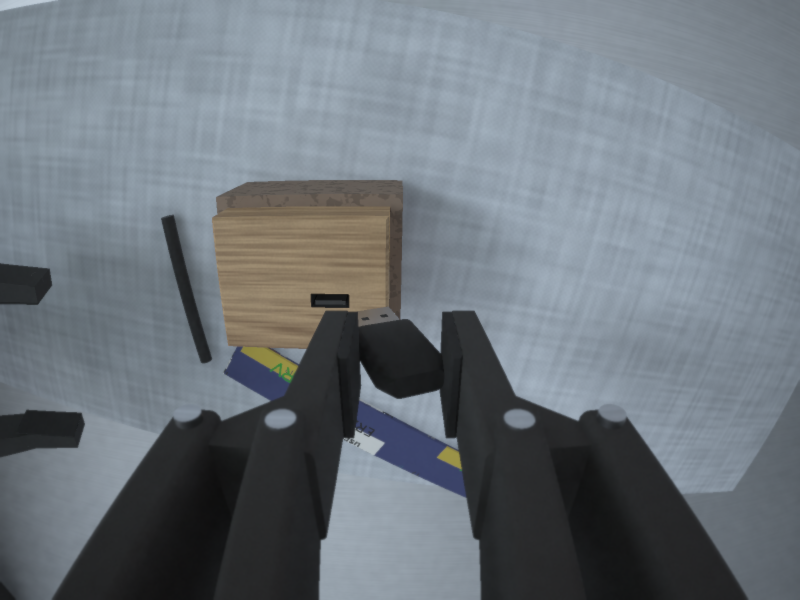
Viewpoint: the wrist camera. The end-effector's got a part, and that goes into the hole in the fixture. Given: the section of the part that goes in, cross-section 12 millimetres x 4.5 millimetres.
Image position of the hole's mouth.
(329, 300)

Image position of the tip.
(368, 316)

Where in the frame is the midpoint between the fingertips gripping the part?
(399, 349)

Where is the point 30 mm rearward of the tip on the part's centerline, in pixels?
(407, 369)

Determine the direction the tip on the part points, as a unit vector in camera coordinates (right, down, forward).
[-0.35, -0.37, 0.86]

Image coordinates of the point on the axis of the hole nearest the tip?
(323, 317)

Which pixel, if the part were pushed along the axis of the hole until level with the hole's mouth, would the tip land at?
(371, 299)

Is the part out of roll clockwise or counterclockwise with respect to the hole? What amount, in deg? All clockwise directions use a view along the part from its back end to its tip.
counterclockwise, 1°

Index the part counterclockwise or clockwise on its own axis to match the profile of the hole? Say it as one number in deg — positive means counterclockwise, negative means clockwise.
-1

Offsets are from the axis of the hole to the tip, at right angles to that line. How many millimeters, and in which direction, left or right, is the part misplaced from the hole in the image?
12.3 mm, right

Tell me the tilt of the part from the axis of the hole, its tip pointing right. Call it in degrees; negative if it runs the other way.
-20

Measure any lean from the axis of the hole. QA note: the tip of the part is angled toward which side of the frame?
Left

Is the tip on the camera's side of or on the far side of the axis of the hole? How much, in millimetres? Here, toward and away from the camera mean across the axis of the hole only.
camera's side, 4.0 mm

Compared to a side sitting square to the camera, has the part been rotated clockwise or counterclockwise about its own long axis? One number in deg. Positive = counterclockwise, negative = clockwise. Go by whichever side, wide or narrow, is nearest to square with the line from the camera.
-31
